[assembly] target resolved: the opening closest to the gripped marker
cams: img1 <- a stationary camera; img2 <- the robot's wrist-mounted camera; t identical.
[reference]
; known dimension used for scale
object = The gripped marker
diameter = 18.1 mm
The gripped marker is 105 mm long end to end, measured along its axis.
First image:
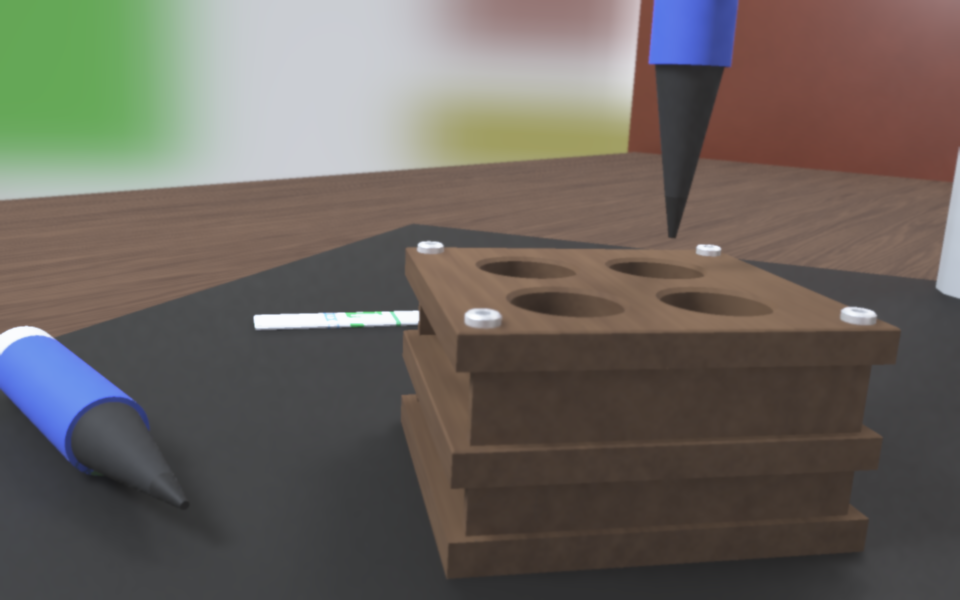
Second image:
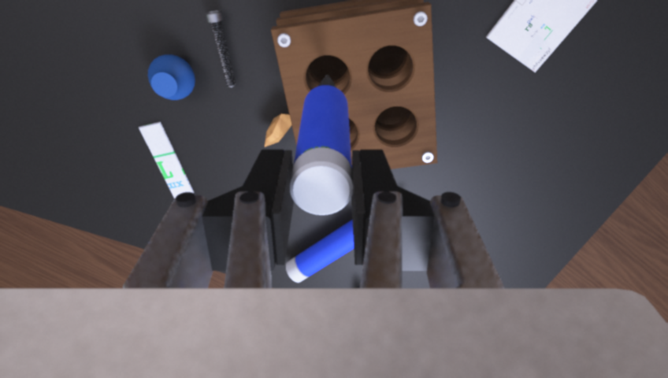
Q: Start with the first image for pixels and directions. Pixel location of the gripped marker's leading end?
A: [672, 237]

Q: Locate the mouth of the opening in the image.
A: [656, 267]

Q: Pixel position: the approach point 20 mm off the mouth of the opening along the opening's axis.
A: [664, 184]

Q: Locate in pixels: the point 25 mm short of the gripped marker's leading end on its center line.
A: [682, 130]

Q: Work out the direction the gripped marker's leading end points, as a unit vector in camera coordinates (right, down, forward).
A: [-0.05, 0.97, 0.24]

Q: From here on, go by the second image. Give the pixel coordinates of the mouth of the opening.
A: [327, 78]

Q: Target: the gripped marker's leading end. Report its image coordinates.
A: [327, 76]

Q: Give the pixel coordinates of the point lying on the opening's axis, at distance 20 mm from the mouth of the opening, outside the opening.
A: [327, 91]

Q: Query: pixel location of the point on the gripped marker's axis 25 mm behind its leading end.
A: [326, 94]

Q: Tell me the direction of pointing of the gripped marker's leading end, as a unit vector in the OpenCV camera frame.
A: [0.00, -0.52, 0.86]

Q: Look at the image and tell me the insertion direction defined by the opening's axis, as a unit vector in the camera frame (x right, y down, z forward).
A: [0.00, -0.52, 0.86]

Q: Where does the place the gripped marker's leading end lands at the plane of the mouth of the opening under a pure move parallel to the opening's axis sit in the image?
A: [327, 72]

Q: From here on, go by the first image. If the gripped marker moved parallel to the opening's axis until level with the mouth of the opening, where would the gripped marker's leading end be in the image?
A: [669, 268]
